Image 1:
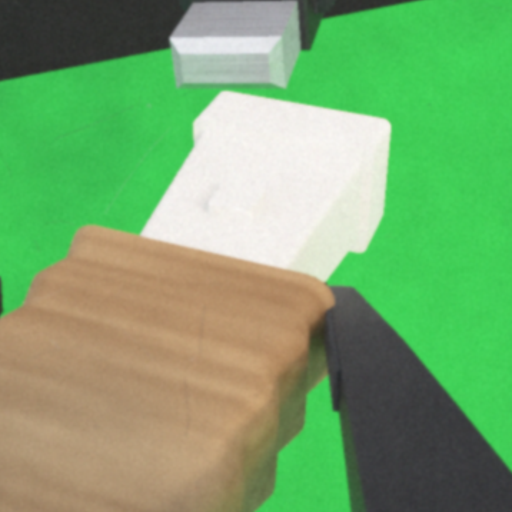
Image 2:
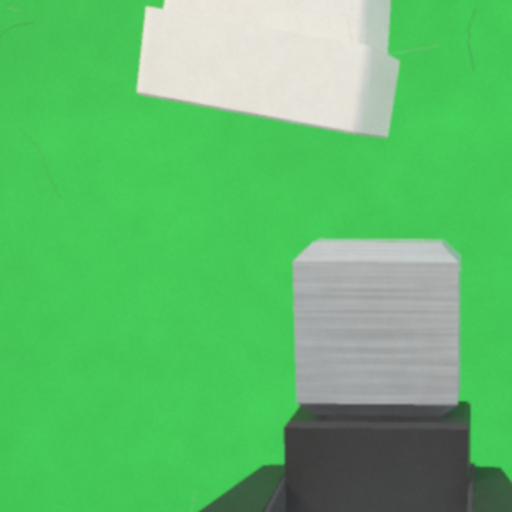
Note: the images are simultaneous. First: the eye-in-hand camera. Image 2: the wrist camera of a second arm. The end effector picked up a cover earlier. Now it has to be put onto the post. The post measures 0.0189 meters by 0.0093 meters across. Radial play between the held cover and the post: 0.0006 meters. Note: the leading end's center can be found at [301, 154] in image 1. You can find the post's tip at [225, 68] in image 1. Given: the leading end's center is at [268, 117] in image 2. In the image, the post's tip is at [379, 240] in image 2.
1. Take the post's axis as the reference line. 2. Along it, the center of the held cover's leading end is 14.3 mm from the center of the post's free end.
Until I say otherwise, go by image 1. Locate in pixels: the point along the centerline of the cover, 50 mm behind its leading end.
[163, 356]
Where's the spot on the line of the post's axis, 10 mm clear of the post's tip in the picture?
[211, 94]
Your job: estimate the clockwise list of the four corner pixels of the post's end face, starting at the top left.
[179, 53], [268, 53], [270, 82], [183, 82]
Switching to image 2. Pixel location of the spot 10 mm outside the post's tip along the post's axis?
[378, 154]
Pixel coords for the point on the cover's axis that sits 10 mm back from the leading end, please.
[279, 34]
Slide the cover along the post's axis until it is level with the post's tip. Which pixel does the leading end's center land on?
[272, 234]
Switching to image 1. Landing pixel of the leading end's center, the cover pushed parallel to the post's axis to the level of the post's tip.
[314, 113]
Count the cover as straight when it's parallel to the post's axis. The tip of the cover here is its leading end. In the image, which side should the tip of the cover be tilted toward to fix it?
Left
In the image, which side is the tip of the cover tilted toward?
Right
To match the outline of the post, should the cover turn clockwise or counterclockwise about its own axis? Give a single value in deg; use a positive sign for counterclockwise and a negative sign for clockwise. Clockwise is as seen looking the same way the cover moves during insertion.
6
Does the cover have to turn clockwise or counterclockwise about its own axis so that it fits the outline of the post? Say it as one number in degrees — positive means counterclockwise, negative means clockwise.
6
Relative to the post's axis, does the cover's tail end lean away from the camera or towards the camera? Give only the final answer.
away
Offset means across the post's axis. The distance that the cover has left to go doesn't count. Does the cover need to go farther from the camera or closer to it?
Closer to the camera, by 1 mm.
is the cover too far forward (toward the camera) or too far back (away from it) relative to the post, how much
too far back, 1 mm
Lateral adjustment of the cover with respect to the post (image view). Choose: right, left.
Left
